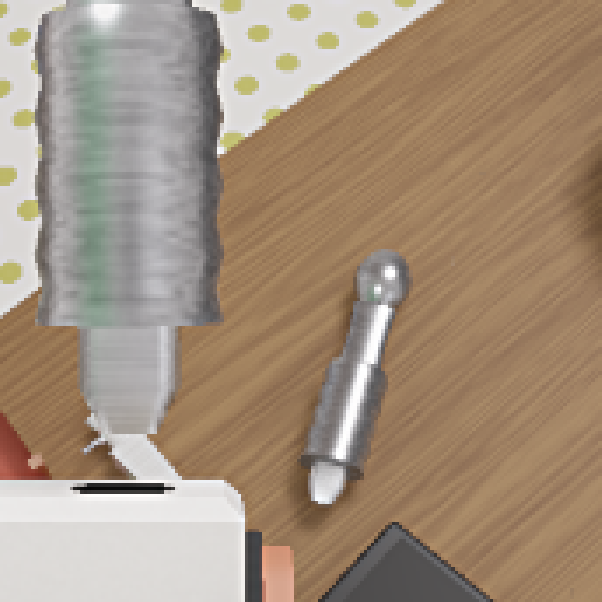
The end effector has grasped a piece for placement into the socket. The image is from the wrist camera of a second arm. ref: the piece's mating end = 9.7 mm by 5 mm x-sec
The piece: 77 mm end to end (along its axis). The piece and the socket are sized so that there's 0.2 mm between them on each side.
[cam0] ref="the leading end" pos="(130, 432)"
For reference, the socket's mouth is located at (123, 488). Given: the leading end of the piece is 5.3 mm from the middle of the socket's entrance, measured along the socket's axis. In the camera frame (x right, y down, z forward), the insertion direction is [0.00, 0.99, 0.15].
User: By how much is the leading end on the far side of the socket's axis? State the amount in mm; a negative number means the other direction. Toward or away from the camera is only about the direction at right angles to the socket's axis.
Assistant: 0.7
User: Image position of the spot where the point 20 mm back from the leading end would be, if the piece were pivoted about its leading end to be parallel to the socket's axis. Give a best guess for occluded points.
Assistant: (129, 220)
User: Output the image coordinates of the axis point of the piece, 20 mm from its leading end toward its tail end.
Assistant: (129, 220)
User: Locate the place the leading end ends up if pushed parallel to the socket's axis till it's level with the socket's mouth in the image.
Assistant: (130, 486)
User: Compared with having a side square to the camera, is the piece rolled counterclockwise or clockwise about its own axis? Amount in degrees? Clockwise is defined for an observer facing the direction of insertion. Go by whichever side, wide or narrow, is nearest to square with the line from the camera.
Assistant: 3 deg clockwise
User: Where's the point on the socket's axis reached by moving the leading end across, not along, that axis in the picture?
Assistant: (122, 433)
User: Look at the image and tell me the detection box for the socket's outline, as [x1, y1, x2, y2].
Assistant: [71, 483, 176, 493]
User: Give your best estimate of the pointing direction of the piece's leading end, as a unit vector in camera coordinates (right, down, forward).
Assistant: [0.00, 0.99, 0.15]
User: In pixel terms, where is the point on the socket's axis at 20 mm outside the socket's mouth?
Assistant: (121, 276)
